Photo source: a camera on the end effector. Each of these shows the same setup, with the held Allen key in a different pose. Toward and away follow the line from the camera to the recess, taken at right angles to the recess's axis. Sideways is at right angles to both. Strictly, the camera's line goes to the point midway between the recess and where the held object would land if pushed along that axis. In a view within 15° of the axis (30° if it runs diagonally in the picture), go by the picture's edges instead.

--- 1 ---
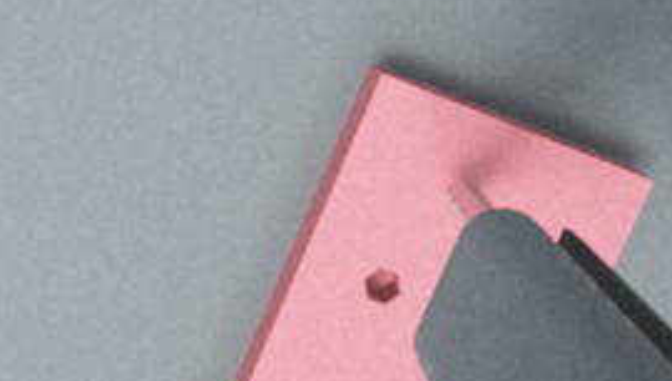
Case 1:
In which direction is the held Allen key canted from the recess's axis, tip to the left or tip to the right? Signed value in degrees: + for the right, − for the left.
3
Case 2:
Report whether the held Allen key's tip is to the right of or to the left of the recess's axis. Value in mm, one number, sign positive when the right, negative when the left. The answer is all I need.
9.1
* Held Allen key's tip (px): (462, 195)
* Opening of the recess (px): (383, 286)
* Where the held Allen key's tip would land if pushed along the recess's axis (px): (454, 187)

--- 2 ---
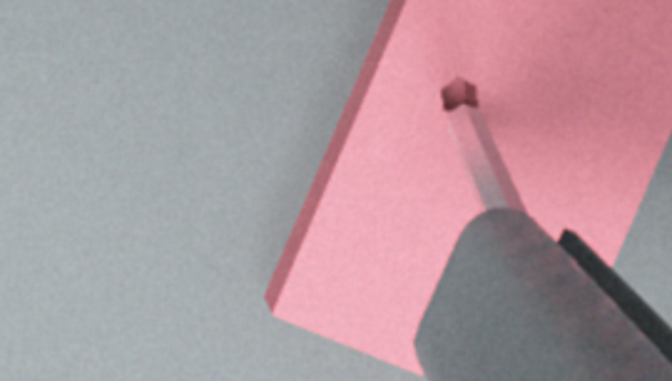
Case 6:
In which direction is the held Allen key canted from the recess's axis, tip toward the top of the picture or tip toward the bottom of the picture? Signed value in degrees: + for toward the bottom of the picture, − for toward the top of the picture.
-15
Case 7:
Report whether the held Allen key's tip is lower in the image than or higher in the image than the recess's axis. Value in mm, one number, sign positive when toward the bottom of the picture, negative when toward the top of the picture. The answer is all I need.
2.4
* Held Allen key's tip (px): (463, 120)
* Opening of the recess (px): (460, 97)
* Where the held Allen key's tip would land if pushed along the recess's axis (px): (458, 118)

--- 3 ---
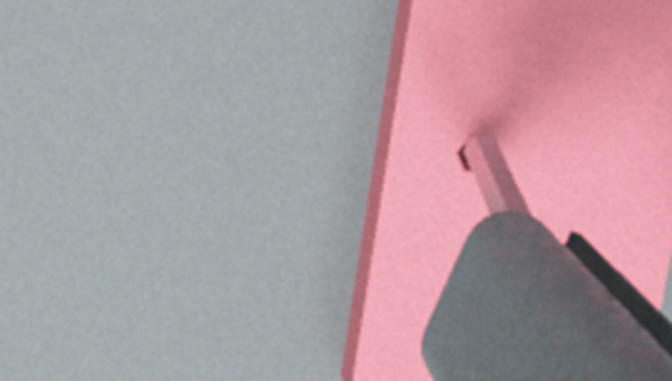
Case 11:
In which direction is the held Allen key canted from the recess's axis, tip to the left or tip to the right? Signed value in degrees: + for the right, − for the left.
5
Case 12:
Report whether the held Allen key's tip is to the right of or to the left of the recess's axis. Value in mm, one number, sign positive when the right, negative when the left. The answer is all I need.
0.0
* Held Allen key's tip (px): (482, 150)
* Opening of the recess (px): (477, 155)
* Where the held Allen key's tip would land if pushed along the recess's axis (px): (477, 146)

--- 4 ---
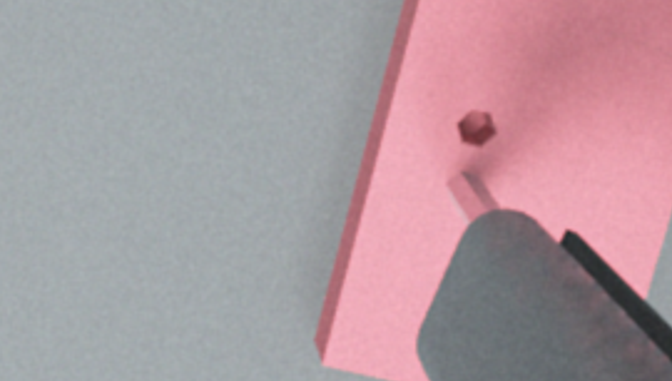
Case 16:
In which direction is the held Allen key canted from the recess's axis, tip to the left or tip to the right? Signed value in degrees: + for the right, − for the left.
3
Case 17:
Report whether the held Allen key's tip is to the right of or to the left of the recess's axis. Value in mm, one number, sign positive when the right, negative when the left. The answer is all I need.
-1.5
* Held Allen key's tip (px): (463, 187)
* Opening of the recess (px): (477, 128)
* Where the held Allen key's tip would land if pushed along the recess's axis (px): (463, 187)

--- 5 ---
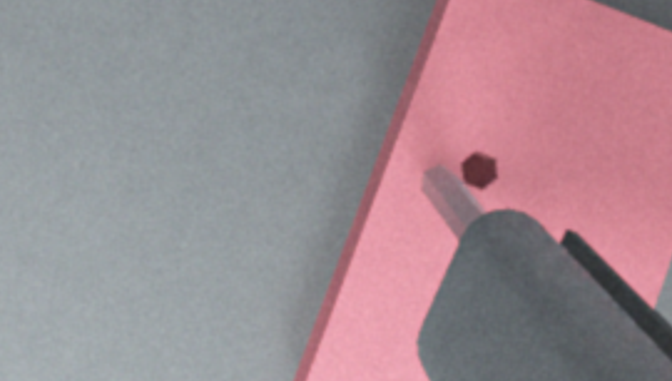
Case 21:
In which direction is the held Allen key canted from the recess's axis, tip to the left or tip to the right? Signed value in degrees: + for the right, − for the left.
1
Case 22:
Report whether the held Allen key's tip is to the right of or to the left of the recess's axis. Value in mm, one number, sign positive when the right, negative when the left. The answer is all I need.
-6.1
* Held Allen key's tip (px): (437, 181)
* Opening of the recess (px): (479, 170)
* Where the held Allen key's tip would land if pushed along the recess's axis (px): (433, 181)

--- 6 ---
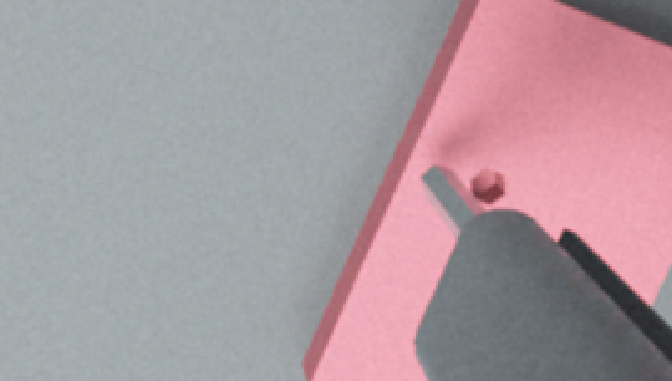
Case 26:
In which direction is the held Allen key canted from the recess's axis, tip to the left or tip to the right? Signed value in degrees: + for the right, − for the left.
0
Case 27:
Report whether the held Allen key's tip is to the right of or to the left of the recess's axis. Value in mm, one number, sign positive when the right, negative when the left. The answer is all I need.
-9.0
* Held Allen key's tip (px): (436, 181)
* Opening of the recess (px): (488, 187)
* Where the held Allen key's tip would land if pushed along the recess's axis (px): (422, 163)
